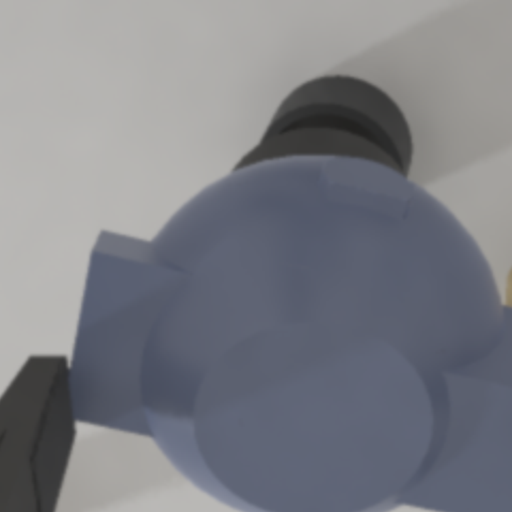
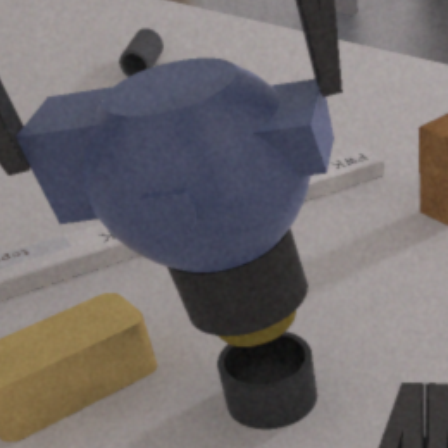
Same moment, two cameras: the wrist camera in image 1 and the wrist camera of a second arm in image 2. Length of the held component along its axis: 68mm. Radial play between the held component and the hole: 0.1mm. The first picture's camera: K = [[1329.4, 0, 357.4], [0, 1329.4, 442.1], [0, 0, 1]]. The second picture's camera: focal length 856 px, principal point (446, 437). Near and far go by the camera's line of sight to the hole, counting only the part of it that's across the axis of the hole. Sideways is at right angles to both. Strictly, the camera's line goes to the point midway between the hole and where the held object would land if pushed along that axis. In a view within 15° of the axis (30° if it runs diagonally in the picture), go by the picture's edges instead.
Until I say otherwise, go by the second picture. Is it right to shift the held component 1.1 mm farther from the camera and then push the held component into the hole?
Not yet. Tilt the held component's rear end 8 deg right and 2 deg closer to the camera, pivoting on its tip. Then make that move, and guide it straight in.
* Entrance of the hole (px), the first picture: (328, 178)
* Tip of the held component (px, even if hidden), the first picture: (318, 203)
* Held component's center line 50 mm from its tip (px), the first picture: (314, 353)
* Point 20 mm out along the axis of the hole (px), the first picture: (311, 221)
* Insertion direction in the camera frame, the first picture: [0.13, -0.54, 0.83]
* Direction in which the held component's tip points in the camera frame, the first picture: [-0.01, -0.58, 0.81]
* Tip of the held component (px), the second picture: (256, 321)
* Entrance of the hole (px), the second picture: (264, 358)
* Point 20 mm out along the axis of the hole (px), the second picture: (254, 303)
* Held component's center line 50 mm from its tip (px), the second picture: (196, 158)
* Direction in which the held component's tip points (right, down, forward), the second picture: [0.14, 0.71, 0.69]
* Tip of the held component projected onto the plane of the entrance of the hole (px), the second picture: (264, 360)
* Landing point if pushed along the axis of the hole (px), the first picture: (330, 172)
